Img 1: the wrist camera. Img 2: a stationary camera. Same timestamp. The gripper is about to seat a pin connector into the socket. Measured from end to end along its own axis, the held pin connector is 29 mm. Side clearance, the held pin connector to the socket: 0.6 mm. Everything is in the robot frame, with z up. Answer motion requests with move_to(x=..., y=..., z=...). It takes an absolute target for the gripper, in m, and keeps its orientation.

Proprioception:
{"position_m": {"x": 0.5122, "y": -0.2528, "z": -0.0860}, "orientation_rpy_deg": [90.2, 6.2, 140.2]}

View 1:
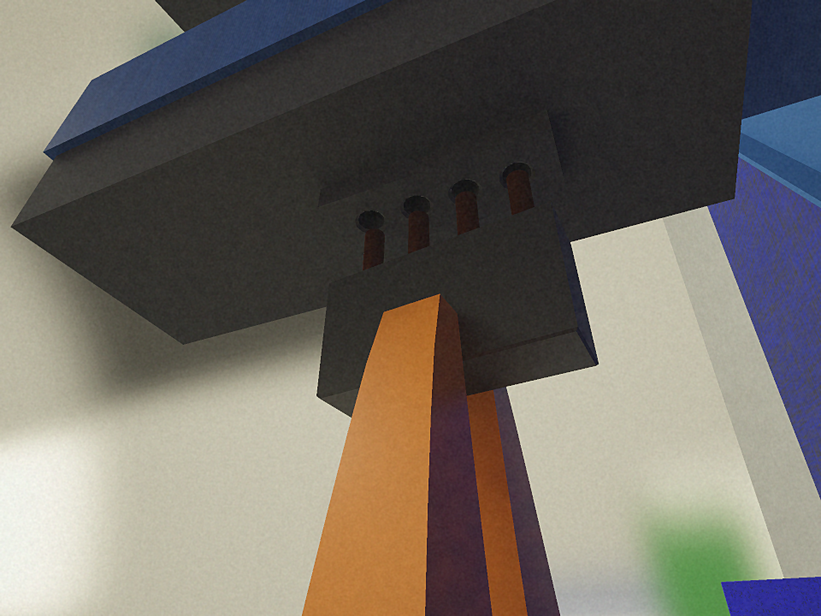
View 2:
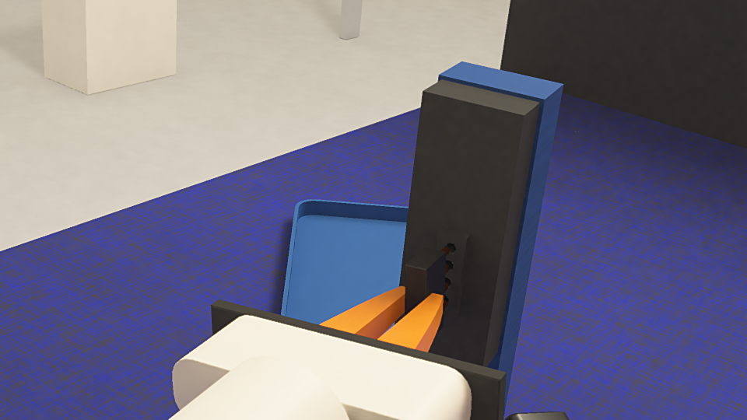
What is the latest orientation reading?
[90.2, 6.2, 140.2]
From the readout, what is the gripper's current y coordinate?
-0.2528 m
